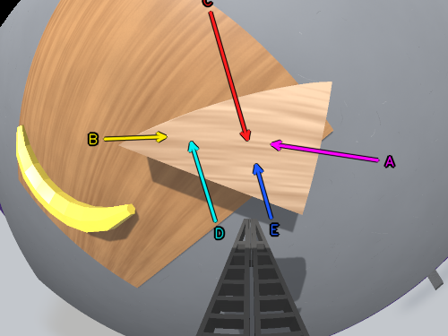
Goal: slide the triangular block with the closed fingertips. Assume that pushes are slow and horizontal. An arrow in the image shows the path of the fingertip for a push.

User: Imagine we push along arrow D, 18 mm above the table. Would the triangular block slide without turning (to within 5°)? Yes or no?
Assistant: No
